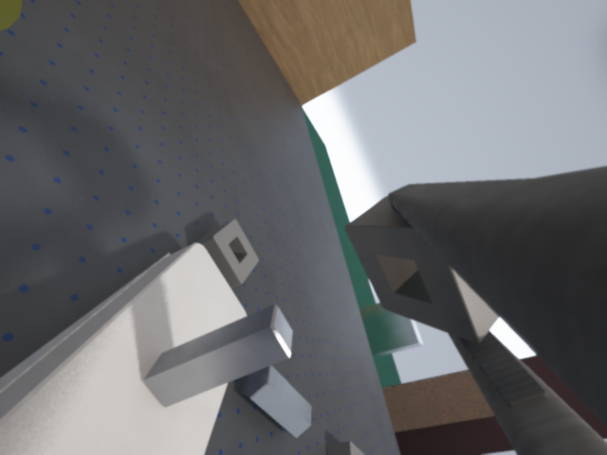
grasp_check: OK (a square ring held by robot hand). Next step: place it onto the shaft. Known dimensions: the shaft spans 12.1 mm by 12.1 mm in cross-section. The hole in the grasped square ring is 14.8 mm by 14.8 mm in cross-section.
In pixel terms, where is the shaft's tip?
[283, 328]
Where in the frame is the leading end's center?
[402, 278]
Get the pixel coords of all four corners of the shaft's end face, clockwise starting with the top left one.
[277, 305], [292, 330], [290, 353], [274, 326]
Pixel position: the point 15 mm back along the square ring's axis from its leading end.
[432, 250]
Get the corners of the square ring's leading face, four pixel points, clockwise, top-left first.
[342, 225], [435, 227], [481, 346], [382, 309]
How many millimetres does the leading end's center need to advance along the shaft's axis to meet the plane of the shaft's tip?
39.4 mm
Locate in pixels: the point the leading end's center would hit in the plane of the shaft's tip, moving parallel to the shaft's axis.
[284, 327]
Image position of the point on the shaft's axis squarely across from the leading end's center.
[403, 278]
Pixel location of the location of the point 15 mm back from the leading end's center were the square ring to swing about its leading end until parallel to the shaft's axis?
[452, 257]
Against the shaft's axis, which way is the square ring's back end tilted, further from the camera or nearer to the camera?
further
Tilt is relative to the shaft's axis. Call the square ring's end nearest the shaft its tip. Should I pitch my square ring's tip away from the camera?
Yes.
